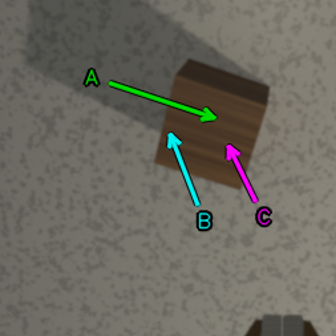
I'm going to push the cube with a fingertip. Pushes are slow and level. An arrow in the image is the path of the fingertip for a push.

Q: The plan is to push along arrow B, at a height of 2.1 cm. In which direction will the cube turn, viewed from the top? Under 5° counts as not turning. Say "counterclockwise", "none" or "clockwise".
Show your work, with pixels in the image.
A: The push goes from (197, 204) to (170, 135).
In the image, it goes mostly up.
The center of mass is at (214, 123).
The push's line passes left of the center of mass.
Pushing up, left of the center of mass, turns it clockwise.
Answer: clockwise
